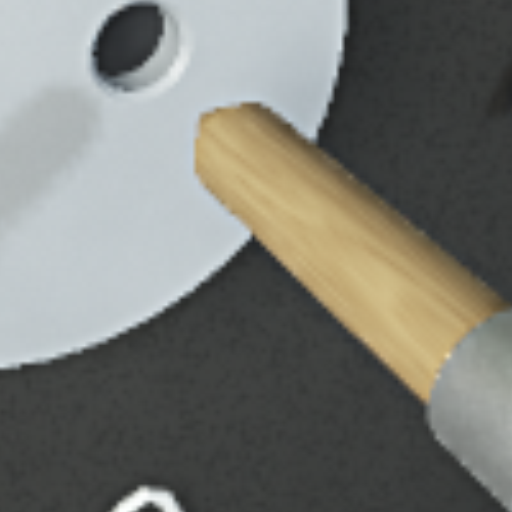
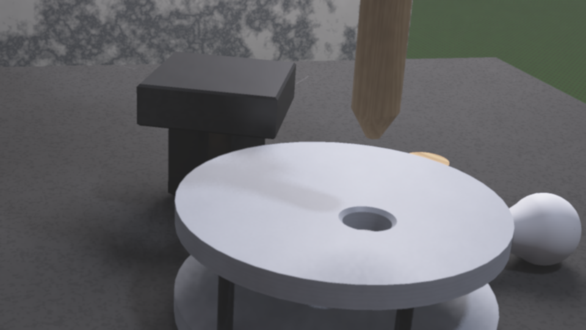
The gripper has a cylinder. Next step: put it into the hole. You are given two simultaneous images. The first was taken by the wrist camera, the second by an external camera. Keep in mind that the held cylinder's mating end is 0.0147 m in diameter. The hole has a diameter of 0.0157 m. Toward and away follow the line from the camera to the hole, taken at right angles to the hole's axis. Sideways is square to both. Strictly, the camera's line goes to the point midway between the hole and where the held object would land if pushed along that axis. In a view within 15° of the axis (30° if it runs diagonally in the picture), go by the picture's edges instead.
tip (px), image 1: (210, 122)
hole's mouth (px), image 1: (141, 50)
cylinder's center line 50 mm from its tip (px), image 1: (408, 301)
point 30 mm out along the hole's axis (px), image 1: (231, 129)
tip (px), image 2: (372, 136)
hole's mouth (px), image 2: (367, 218)
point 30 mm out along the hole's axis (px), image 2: (376, 127)
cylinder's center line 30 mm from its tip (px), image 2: (382, 39)
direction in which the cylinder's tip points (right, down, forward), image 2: [-0.06, 0.93, 0.37]
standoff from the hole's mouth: 26 mm
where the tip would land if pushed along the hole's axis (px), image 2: (364, 216)
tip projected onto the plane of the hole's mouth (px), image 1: (132, 53)

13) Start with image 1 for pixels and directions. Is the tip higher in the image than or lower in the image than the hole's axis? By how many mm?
lower, 1 mm

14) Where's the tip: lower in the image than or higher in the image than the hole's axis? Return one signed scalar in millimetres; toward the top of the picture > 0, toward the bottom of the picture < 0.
-1

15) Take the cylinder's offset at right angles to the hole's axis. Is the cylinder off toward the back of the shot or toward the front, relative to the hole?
Toward the front

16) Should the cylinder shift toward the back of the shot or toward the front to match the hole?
Toward the back

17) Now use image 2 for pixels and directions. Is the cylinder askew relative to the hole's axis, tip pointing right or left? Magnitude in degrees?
0 degrees
